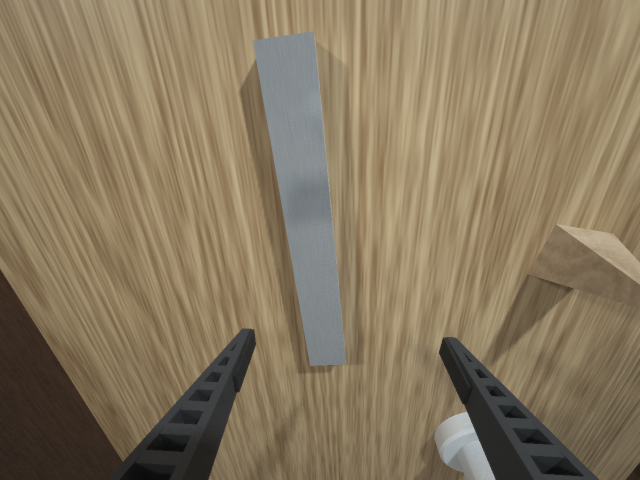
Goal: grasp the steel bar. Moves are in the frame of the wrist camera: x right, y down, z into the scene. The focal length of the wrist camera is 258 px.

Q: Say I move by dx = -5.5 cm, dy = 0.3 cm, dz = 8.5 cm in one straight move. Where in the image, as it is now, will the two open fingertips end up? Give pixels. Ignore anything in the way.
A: (215, 302) and (325, 306)

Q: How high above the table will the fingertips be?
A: 2.7 cm

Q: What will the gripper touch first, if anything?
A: Nothing

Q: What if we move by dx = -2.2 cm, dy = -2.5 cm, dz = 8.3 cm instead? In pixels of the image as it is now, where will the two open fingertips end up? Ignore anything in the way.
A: (253, 269) and (365, 272)

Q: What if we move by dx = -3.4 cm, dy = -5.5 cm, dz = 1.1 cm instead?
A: (198, 229) and (367, 234)

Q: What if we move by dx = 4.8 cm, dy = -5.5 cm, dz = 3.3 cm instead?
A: (343, 230) and (492, 234)

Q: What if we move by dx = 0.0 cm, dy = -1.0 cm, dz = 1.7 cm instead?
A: (262, 307) and (426, 314)

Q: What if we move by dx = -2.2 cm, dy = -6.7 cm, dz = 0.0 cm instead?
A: (211, 203) and (395, 208)

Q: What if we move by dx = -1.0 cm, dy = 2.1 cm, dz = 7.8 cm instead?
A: (267, 325) and (382, 330)

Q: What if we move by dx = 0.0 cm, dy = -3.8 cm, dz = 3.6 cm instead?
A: (269, 257) and (413, 261)
